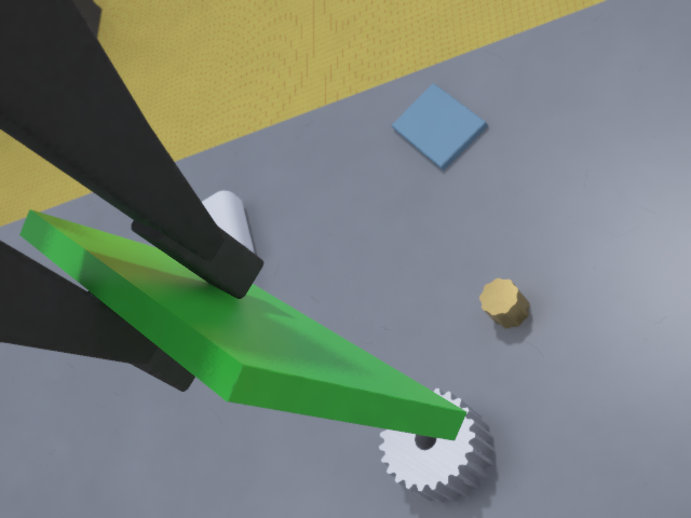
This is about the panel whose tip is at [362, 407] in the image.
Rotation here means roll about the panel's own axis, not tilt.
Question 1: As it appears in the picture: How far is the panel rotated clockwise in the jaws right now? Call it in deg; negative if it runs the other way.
-15
